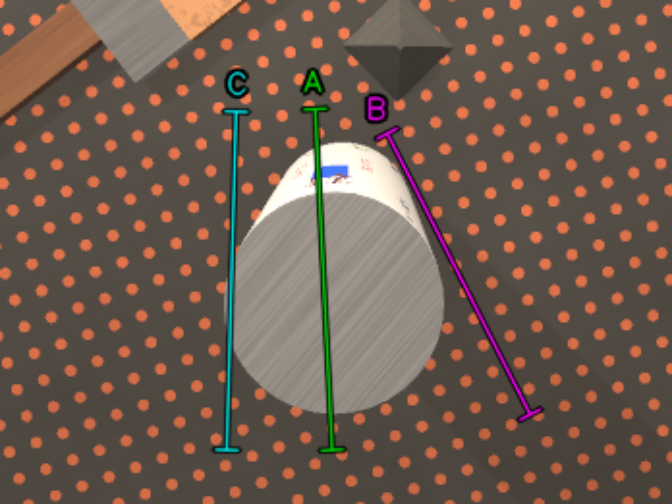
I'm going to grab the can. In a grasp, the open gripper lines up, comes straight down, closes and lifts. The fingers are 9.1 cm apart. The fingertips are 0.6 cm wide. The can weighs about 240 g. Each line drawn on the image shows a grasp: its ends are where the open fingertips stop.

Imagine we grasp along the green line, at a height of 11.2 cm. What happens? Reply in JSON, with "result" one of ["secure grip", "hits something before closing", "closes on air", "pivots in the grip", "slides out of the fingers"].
{"result": "secure grip"}
